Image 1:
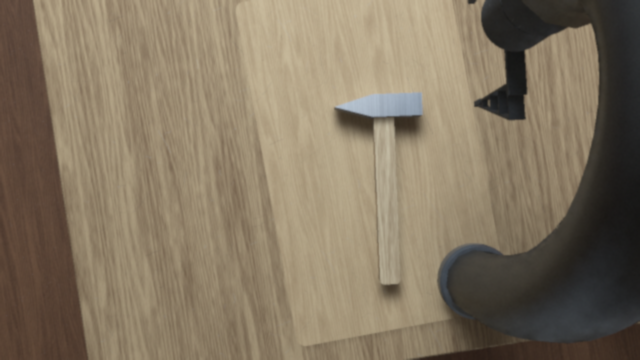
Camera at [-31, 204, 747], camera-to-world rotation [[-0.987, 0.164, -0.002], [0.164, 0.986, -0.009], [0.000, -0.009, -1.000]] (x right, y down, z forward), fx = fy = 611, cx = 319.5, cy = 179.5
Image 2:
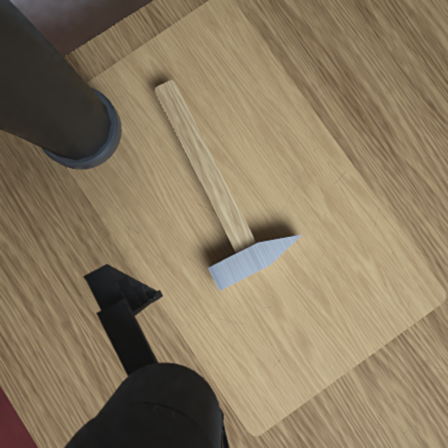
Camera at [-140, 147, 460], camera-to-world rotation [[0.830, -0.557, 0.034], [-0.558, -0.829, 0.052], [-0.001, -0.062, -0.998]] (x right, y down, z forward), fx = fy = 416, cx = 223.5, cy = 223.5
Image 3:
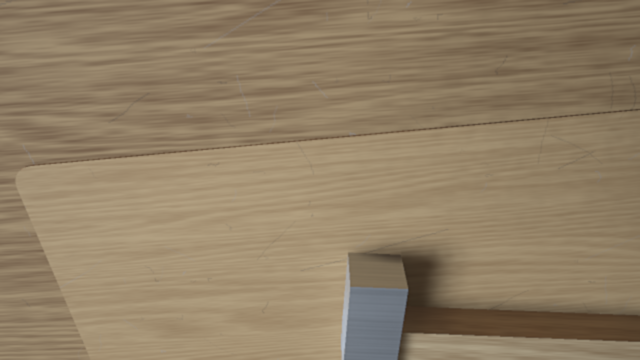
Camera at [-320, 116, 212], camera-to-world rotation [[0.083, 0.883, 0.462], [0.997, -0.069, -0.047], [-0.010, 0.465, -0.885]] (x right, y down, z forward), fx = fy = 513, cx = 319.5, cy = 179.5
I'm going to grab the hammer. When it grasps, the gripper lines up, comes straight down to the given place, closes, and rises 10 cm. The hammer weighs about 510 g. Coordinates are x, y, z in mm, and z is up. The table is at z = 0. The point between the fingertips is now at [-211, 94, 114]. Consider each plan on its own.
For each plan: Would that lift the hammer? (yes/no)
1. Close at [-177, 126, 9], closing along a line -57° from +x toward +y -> no
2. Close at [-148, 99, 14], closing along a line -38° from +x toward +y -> no
